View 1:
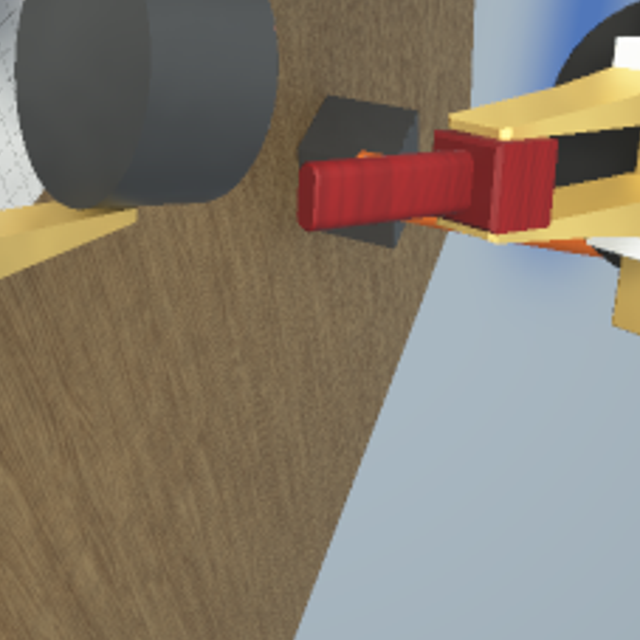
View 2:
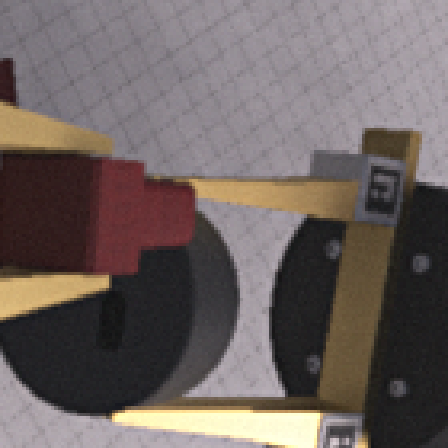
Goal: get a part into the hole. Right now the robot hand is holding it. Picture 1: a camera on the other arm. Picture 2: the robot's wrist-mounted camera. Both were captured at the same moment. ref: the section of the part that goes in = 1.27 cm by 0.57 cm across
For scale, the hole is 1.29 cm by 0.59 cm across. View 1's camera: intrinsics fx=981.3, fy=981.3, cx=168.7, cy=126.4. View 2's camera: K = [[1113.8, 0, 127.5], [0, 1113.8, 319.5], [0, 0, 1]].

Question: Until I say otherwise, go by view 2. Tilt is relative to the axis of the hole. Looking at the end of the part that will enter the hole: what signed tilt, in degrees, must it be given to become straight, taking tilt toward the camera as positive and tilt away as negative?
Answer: 1.6°
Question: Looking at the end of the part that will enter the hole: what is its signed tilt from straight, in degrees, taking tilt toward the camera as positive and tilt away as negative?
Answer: -1.6°
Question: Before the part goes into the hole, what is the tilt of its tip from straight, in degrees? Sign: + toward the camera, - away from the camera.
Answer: -1.6°
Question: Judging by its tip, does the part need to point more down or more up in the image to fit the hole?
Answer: down
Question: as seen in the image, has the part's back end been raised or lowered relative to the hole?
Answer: it's been lowered.
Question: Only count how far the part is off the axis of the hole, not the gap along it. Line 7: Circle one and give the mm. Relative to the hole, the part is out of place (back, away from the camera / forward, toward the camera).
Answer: Forward, toward the camera, 20 mm
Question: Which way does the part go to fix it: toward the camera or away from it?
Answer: Away from the camera, 20 mm.
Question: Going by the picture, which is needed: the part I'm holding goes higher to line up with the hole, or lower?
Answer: lower
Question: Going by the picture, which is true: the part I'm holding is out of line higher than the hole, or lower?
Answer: higher
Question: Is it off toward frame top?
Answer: Yes
